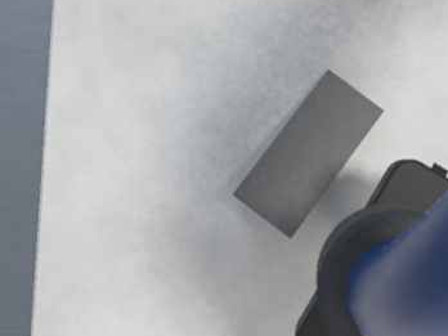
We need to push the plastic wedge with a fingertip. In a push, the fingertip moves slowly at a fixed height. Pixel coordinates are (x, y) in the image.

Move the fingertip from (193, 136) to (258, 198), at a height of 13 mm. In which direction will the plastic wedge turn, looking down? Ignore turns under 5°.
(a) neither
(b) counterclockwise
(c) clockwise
b
